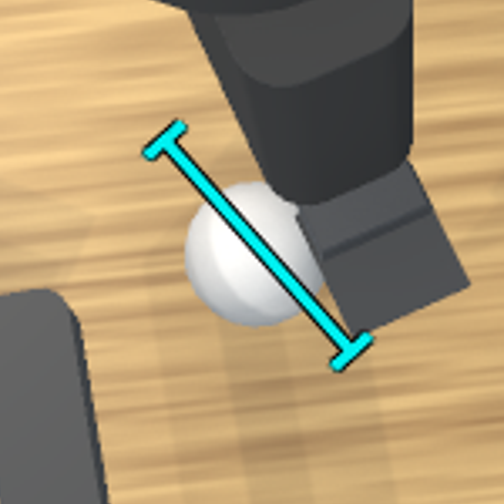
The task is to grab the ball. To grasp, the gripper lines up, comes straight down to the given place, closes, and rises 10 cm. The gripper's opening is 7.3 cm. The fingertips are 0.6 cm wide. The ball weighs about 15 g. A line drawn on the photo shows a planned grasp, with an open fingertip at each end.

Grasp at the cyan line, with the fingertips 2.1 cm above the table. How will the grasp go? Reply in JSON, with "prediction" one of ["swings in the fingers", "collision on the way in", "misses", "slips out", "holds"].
{"prediction": "holds"}
